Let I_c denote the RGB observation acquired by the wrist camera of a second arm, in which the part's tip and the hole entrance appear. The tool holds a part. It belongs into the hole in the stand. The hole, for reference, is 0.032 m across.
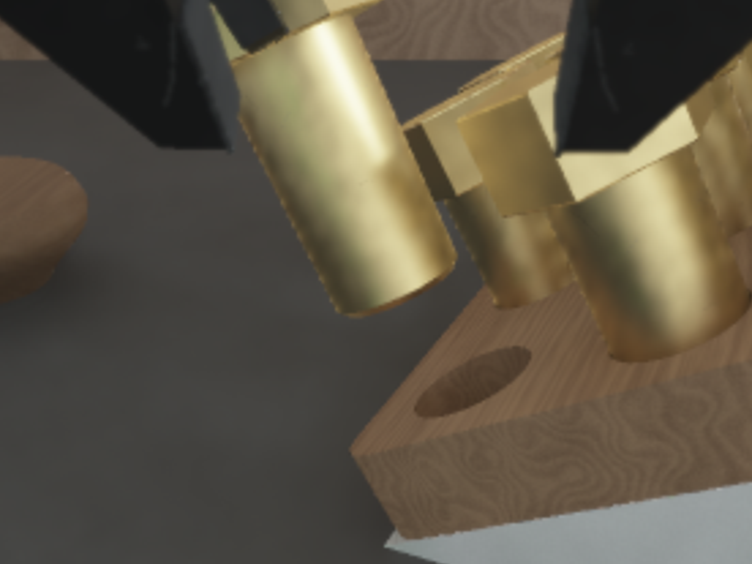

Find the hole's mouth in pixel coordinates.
(472, 381)
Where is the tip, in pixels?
(400, 289)
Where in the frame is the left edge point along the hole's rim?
(414, 411)
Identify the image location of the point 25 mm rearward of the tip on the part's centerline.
(352, 190)
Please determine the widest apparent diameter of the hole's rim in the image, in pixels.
130
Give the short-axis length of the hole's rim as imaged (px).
42
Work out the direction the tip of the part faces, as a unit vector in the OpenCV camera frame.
[0.41, 0.86, 0.32]
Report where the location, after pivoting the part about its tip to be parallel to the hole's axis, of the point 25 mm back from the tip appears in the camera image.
(347, 193)
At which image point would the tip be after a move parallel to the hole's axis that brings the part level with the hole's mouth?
(455, 392)
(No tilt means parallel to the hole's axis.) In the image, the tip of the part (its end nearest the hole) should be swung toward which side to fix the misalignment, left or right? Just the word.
right
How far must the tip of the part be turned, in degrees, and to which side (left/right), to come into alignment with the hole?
3 degrees, right
